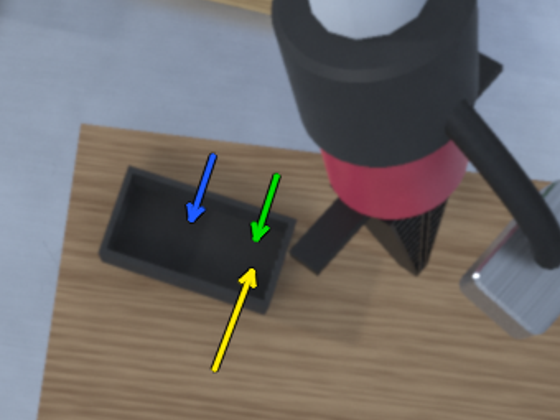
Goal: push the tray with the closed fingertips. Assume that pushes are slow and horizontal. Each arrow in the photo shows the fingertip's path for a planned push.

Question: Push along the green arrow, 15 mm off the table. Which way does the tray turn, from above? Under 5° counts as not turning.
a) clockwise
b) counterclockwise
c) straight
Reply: a
